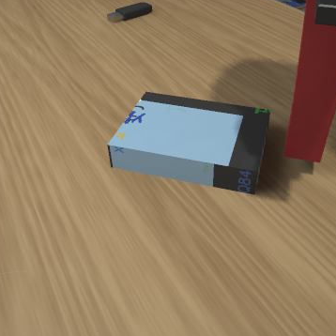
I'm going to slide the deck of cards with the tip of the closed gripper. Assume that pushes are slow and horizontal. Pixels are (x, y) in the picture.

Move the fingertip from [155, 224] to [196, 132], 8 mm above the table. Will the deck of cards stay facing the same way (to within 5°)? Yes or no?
Yes
